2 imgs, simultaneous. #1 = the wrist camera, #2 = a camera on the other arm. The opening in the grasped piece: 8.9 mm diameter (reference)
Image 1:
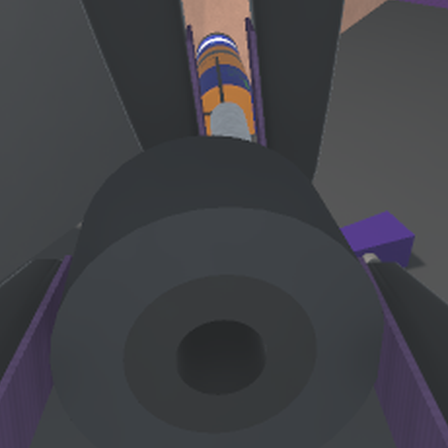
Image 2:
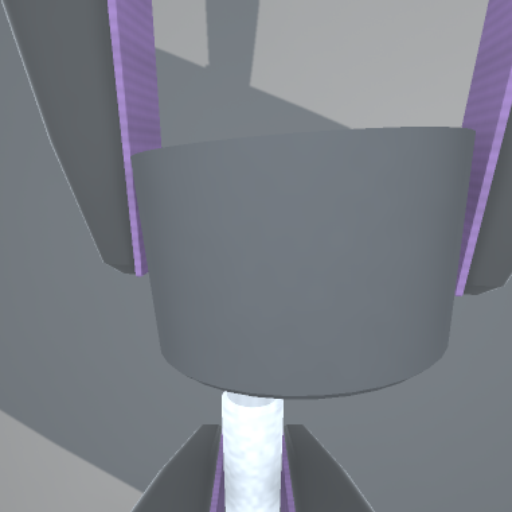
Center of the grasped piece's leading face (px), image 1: (206, 251)
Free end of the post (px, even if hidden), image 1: (244, 227)
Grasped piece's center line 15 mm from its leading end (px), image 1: (216, 326)
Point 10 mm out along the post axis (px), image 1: (250, 262)
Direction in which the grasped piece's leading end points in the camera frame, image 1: [-0.08, -0.35, 0.93]
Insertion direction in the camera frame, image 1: [-0.02, -0.31, 0.95]
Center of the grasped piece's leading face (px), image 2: (298, 333)
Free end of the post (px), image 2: (252, 392)
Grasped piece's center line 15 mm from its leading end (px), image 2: (295, 200)
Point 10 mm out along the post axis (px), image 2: (252, 323)
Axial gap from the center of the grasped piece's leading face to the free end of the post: 9.6 mm
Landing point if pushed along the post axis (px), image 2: (294, 401)
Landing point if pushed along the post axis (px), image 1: (205, 219)

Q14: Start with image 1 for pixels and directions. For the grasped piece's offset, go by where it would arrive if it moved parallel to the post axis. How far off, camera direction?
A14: 1.9 mm too close to the camera.

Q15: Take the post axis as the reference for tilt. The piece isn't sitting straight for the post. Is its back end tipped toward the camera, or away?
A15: Away

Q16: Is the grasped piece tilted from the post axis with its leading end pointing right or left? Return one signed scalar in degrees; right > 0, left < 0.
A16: -3.6
